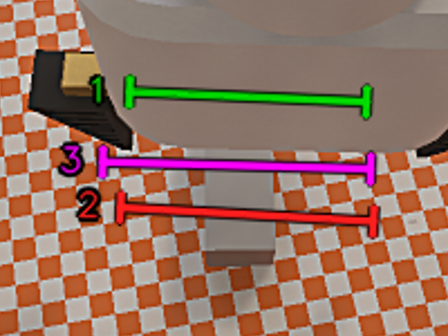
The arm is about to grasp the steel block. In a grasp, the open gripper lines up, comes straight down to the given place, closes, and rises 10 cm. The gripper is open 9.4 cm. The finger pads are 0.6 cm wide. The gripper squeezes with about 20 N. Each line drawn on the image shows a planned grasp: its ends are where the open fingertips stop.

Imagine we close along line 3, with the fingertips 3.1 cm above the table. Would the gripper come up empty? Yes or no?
Yes
